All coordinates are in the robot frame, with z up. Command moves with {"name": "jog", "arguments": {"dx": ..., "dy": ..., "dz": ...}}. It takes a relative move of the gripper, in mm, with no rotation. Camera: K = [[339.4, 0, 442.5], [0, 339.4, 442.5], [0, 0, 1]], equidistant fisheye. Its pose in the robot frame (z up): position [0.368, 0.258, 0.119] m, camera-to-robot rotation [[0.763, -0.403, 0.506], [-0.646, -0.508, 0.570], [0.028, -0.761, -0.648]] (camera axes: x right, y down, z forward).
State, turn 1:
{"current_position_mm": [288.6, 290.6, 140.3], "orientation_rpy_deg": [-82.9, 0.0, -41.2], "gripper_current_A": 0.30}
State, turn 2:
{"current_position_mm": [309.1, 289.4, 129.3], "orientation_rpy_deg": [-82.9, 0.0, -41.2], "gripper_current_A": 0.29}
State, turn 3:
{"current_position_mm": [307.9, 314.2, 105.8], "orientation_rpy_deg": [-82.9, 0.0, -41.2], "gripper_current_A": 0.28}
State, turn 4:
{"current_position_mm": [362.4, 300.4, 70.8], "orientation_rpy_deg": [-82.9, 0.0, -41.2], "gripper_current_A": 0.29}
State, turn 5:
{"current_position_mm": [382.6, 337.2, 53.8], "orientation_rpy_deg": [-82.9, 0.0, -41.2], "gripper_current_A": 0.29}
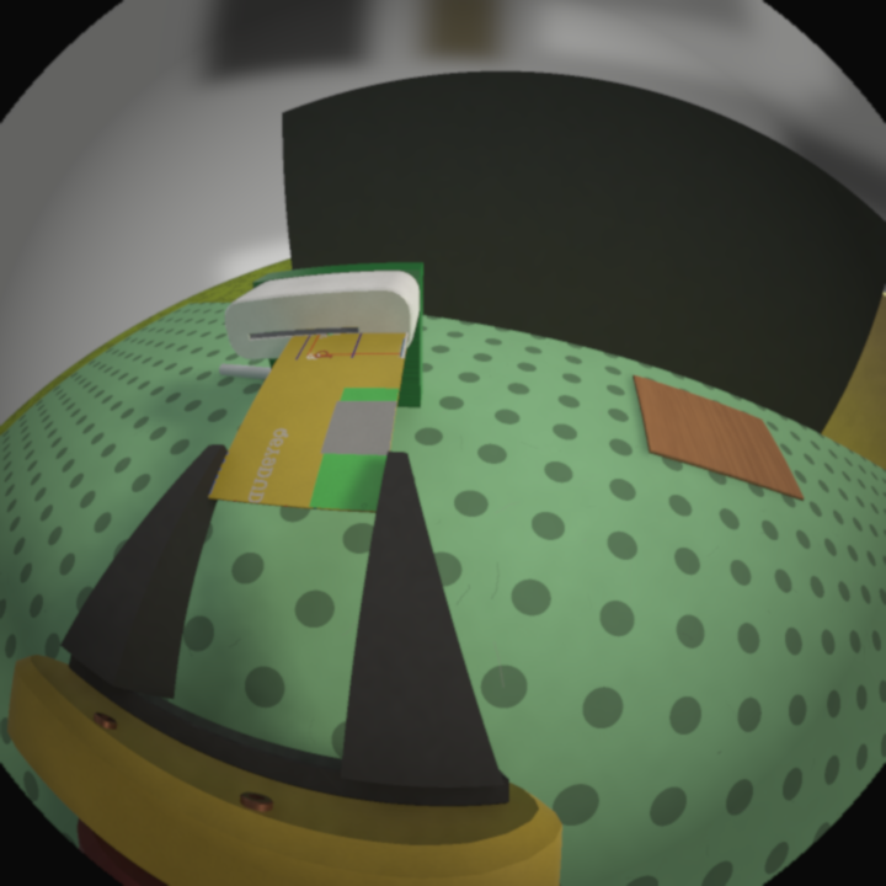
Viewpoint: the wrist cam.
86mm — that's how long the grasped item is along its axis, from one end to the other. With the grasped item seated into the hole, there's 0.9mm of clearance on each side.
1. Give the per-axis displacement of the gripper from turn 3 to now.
[74.7, 23.0, -52.0]
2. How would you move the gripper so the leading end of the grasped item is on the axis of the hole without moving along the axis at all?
{"name": "jog", "arguments": {"dx": -17.4, "dy": 15.2, "dz": 1.5}}
